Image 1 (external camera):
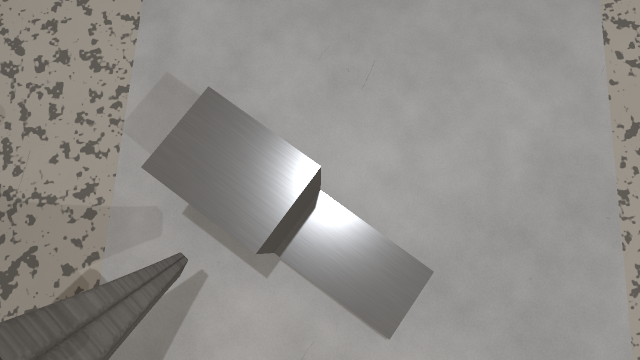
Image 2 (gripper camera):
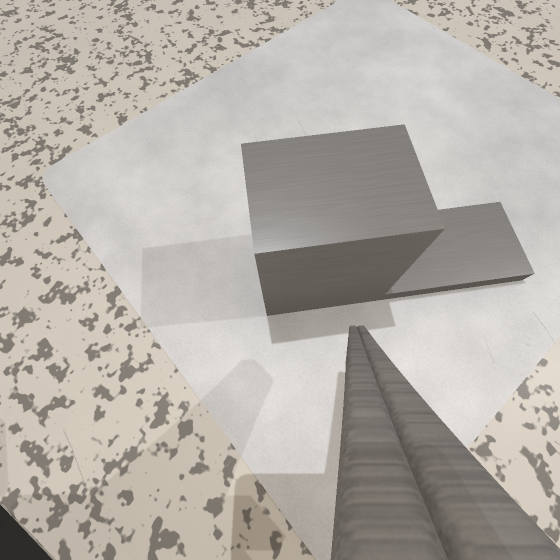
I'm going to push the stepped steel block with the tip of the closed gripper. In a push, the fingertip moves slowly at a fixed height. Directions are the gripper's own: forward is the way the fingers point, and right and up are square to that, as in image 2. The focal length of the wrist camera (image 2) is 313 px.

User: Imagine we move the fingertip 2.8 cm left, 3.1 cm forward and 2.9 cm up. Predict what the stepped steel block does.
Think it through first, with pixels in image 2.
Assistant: The push goes from (354, 343) to (275, 237).
In image 2, it goes mostly up.
The center of mass is at (344, 239). Projected to the push's height, it's at (349, 224).
The push's line passes left of the center of mass.
Pushing up, left of the center of mass, turns it clockwise.
Answer: It slides, and turns clockwise by about 20° (seen from above).
